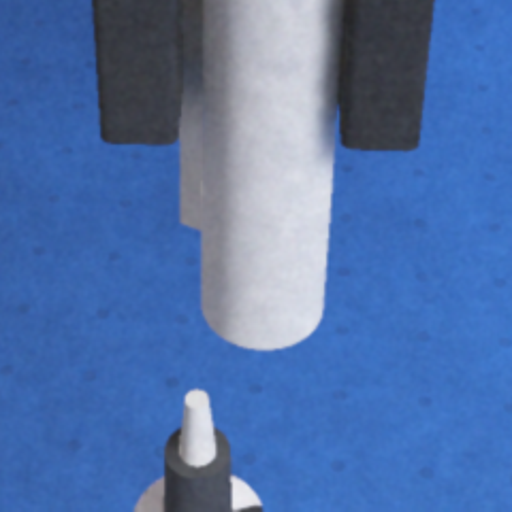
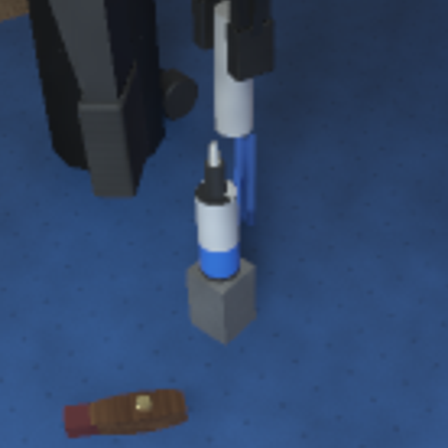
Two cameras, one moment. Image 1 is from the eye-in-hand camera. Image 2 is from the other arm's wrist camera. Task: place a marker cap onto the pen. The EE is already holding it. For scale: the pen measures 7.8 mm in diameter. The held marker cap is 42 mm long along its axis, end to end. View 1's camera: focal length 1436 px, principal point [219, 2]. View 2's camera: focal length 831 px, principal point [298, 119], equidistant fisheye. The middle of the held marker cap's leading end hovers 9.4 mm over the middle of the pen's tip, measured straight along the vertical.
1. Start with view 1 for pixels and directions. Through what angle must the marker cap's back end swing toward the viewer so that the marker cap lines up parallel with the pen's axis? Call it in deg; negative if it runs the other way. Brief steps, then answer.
If it were straight, the marker cap would be seen about 42° from end-on
It's seen about 44° from end-on
Its back end leans 44 - 42 = 2° away from the viewer, so its bottom points toward the viewer
So: 2
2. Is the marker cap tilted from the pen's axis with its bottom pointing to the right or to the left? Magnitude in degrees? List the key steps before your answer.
Bottom at [262, 305]
30 mm back along its center line: [271, 66]
If it were straight, that would be at [268, 71]
The difference has a component of 3.4 px to the right
At about 11.32 px/mm, that's 3.4 / 11.32 = 0.3 mm
Its back end leans asin(0.3 / 30) = 1° that way, so its bottom points to the left
So: Left, 1°
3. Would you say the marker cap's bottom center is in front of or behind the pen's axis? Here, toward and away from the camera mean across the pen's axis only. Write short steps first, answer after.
View 1: bottom at [262, 305], pen at [196, 399]
View 2: bottom at [234, 126], pen at [213, 143]
Let g be the gap along the axis, d the offset away from view 1's camera, and s the offset to the right in view 1
s ≈ 6.5 mm
In view 1 it looks 9.0 mm out along the axis: 0.63 g + 0.78 d - 0.03 s = 9.0
In view 2 it looks 6.8 mm across the axis (right is positive): 0.87 d + 0.5 s = 6.8
Solving: g = 9.5 mm, d = 4.1 mm
So: Behind
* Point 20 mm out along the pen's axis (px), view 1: [194, 260]
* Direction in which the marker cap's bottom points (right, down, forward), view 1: [-0.01, 0.83, 0.56]
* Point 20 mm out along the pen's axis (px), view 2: [211, 93]
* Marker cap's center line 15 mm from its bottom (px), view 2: [234, 87]
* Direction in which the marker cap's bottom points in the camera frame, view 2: [-0.05, 0.81, 0.59]
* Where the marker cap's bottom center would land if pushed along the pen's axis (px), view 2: [234, 149]
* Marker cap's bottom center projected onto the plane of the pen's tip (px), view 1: [260, 367]
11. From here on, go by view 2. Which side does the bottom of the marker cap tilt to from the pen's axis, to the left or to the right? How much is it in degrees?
Left, 2°
